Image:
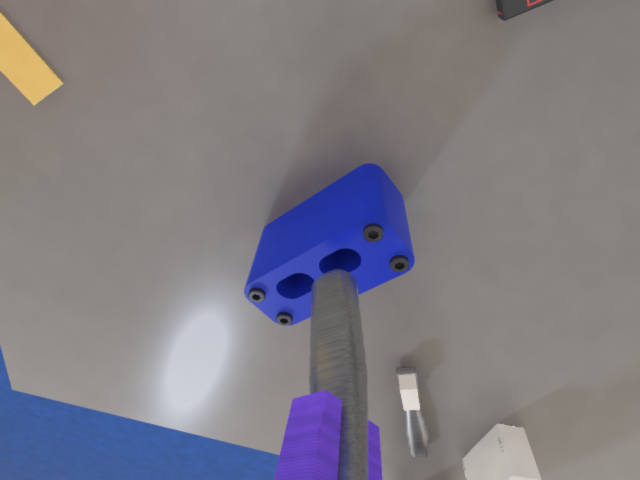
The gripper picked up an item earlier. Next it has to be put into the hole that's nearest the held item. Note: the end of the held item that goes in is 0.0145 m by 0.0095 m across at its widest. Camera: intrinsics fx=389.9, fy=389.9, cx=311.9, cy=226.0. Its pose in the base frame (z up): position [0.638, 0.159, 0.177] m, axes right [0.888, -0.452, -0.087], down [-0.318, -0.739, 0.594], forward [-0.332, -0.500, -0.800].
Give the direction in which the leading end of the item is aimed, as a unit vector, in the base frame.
[-0.09, -0.02, -1.00]
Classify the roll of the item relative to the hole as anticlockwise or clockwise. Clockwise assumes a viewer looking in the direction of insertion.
clockwise
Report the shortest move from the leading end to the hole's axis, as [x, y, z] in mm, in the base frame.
[0.5, -3.0, 0.0]
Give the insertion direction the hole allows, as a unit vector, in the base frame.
[0.00, 0.00, -1.00]
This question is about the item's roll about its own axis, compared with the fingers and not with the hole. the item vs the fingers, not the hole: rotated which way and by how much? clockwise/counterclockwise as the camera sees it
clockwise, 13°
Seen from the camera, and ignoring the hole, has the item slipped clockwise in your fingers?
Yes
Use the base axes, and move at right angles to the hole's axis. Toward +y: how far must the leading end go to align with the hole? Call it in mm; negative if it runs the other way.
-3.0
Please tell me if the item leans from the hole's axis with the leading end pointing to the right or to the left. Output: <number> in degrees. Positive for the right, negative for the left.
-4
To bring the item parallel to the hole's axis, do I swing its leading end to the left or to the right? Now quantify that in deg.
4° right
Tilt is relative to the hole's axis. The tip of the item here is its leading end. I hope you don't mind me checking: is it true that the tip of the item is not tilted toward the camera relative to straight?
Yes
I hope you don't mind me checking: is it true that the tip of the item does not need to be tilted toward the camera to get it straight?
No
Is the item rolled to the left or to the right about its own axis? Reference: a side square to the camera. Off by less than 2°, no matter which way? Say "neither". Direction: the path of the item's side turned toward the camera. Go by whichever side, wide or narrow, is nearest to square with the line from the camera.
left
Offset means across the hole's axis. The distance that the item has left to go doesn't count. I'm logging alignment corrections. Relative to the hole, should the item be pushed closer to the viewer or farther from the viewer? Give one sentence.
It should be pushed farther from the viewer.
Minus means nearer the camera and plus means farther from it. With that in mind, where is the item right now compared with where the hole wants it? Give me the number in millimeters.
-2.5 mm
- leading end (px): (333, 277)
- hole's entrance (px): (339, 263)
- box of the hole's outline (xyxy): [319, 248, 361, 277]
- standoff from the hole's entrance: 9.6 mm
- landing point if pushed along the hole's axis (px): (334, 257)
